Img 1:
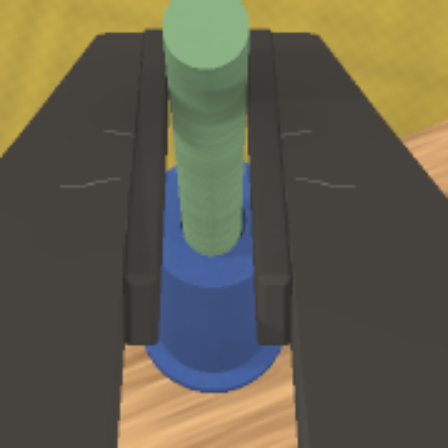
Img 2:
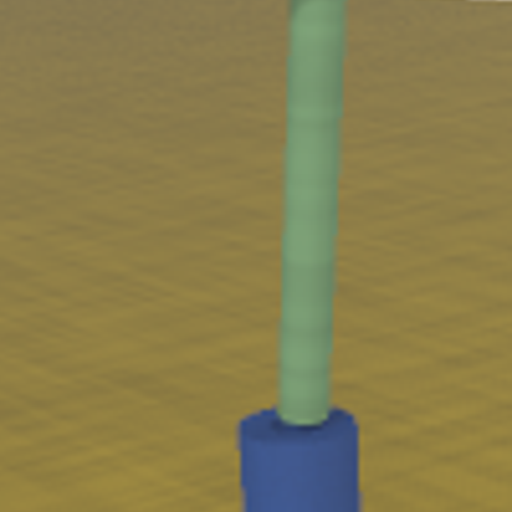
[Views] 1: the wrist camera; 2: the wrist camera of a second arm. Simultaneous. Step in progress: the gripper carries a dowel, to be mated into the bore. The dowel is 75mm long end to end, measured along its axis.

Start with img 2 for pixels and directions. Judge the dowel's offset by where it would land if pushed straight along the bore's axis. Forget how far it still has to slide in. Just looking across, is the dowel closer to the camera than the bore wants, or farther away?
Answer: closer
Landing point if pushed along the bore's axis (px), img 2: x=303, y=425
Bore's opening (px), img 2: x=297, y=423
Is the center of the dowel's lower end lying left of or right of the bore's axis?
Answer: Right
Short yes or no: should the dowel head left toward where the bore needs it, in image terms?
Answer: Yes
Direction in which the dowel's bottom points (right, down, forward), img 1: [0.01, 0.41, 0.91]
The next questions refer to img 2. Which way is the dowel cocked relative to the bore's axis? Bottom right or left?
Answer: Left
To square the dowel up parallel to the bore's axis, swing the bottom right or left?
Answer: Right
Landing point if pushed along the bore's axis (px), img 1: x=212, y=230
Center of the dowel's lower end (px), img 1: x=211, y=226
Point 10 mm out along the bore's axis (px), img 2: x=293, y=344
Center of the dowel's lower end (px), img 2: x=303, y=414
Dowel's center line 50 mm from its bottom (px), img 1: x=208, y=112
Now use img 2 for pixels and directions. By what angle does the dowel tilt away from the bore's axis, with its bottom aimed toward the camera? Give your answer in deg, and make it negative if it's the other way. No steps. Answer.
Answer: -5
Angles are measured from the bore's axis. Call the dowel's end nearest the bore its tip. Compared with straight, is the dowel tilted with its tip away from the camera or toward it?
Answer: It's tilted with its tip away from the camera.
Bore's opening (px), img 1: x=213, y=219
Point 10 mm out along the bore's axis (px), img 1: x=212, y=190
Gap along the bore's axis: 1.5 mm
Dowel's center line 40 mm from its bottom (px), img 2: x=315, y=82
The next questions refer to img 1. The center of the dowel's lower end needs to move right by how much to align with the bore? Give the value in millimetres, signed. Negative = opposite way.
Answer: 0.1
